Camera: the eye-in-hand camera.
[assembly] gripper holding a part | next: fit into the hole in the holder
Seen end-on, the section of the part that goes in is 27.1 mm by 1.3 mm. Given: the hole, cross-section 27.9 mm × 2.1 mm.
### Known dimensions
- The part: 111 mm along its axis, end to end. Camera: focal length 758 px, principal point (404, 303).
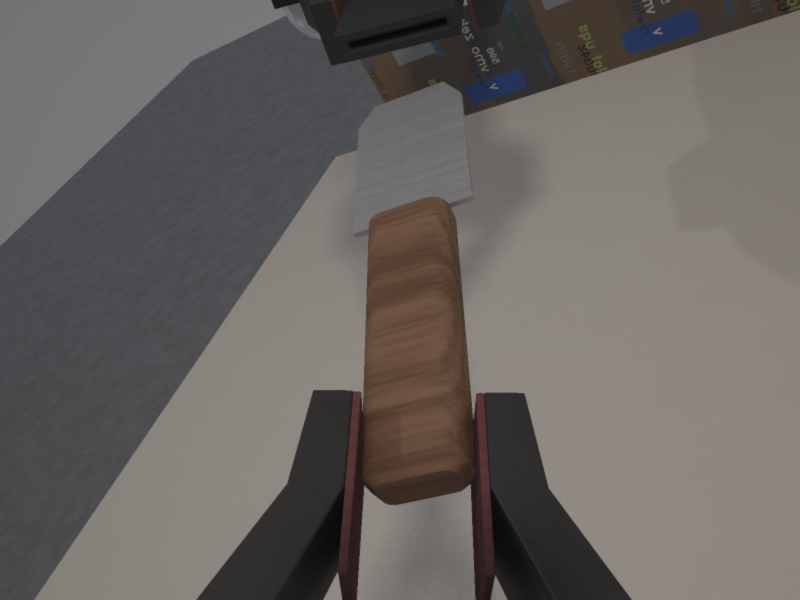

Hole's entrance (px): (396, 35)
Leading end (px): (409, 95)
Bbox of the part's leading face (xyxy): [375, 81, 443, 108]
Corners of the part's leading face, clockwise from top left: (375, 106), (442, 81), (443, 83), (376, 108)
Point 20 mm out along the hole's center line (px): (389, 67)
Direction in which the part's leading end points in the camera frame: [-0.01, -0.74, 0.68]
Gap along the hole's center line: 24.7 mm
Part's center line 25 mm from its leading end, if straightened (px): (400, 146)
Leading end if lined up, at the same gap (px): (387, 76)
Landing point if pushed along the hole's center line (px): (416, 53)
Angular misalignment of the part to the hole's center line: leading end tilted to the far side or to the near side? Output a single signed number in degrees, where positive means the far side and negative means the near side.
-4
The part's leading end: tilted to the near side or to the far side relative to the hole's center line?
Near side
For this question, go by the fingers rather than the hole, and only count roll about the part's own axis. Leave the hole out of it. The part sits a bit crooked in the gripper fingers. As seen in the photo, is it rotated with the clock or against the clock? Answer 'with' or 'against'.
against
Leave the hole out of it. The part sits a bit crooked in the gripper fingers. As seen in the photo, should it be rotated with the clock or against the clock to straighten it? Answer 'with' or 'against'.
with
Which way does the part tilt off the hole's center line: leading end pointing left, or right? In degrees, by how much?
6° left
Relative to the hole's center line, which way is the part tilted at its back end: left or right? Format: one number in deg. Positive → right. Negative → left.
6
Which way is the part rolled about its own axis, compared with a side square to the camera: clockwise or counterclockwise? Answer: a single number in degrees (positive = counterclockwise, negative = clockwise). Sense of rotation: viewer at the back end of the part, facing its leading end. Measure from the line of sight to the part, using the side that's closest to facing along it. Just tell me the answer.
21
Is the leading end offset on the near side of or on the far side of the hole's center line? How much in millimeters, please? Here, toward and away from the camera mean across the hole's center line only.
3.8 mm to the far side
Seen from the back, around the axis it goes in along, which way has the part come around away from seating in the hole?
Counterclockwise
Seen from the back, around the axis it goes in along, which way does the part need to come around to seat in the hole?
Clockwise
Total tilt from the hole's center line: 7°
